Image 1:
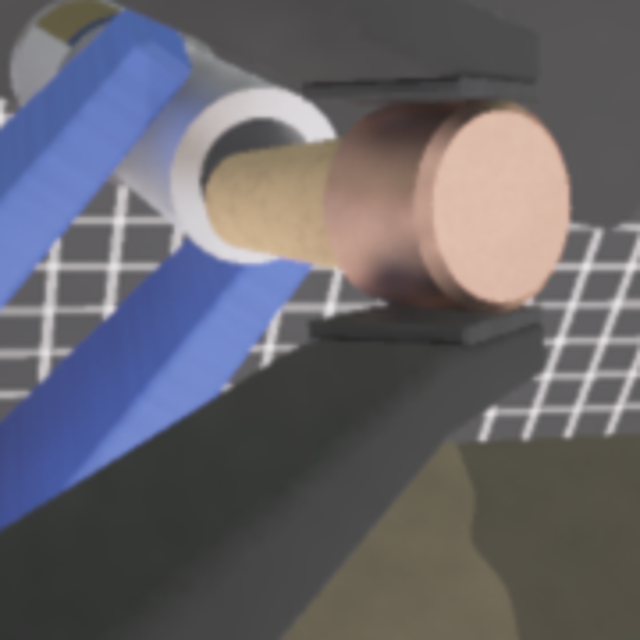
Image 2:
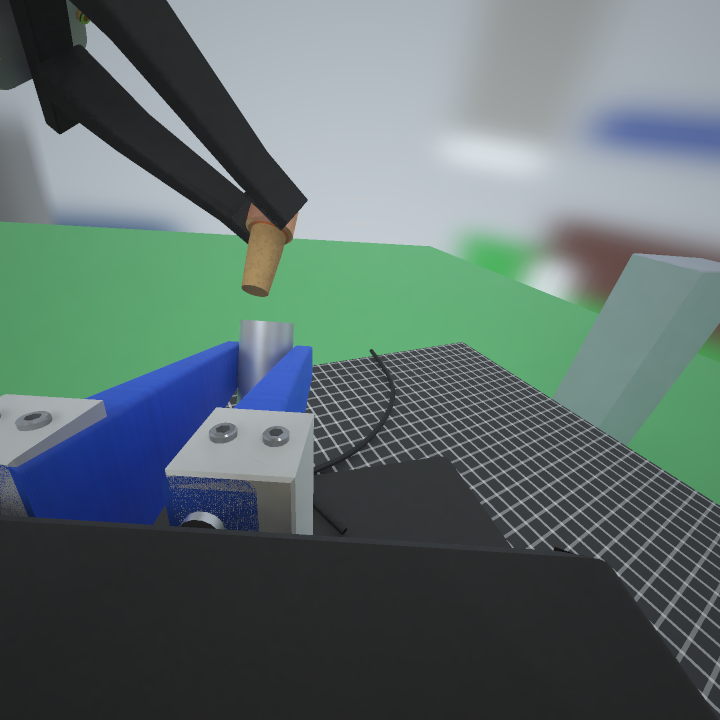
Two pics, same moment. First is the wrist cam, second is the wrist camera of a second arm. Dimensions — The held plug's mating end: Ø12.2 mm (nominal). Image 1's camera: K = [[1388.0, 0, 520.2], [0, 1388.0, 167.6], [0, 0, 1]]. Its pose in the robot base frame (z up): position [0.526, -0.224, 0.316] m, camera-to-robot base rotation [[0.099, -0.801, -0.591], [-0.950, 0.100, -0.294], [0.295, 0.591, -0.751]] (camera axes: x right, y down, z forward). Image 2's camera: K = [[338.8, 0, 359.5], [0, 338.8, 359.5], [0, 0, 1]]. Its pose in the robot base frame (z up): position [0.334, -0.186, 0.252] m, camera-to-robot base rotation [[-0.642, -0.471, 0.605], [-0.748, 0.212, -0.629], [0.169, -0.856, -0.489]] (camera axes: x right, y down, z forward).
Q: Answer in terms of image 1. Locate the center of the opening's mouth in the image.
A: (259, 176)

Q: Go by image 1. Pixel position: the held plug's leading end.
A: (246, 200)

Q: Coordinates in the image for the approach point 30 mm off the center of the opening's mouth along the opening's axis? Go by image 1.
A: (378, 251)

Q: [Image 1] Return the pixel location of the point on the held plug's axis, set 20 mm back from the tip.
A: (376, 203)

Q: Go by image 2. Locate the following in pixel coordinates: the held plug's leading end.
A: (255, 291)

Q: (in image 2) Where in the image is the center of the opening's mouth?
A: (267, 321)

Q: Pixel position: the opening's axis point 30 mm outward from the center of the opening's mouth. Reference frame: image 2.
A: (271, 236)

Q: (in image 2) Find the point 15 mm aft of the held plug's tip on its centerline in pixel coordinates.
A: (264, 252)

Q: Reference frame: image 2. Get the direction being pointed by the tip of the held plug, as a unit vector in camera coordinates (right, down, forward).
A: [-0.15, 0.96, -0.23]

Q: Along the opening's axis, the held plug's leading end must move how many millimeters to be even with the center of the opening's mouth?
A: 10.3 mm

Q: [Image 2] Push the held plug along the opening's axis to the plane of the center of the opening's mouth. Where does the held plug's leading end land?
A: (253, 320)

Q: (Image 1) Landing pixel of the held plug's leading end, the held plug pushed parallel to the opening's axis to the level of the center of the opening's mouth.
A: (212, 177)

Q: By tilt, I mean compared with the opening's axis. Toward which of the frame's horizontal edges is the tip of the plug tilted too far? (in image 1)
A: Toward the bottom edge

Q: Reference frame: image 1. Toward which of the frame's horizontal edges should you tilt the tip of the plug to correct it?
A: Toward the top edge

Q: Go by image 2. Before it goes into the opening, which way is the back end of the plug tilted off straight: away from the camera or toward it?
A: The back end is tilted 15.9° away from the camera.

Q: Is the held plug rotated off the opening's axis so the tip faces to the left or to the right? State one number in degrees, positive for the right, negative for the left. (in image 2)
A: -9.7

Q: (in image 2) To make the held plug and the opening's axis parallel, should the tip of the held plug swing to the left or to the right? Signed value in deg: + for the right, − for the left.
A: 9.7
